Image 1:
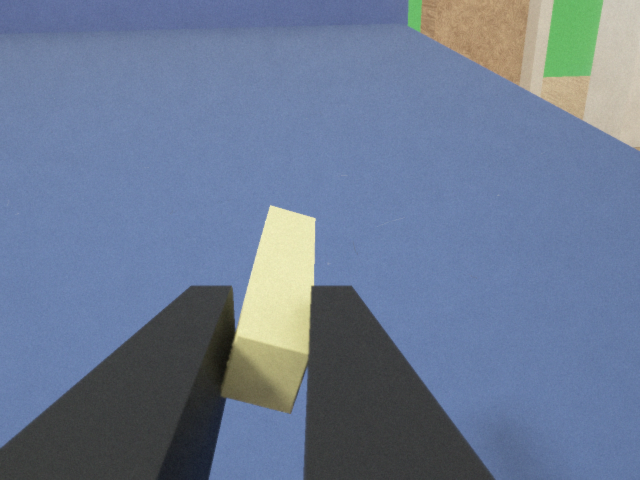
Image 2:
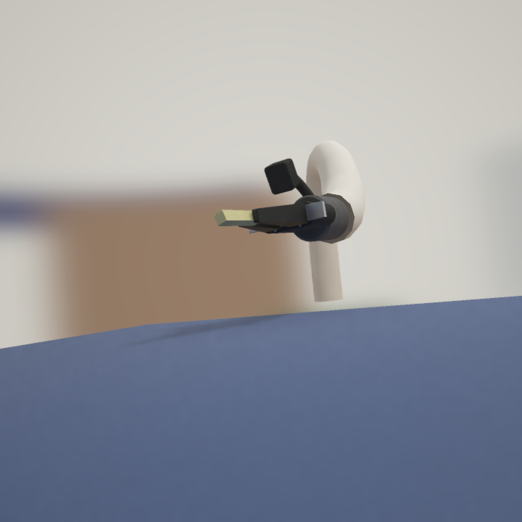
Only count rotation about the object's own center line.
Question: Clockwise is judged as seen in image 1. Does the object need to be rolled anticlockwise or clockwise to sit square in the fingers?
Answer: anticlockwise
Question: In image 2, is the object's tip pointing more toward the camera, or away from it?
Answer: toward
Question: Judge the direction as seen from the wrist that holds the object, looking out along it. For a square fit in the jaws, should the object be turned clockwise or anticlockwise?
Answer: anticlockwise
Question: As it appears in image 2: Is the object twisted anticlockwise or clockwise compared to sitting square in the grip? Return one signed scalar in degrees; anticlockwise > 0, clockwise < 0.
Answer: 16.9
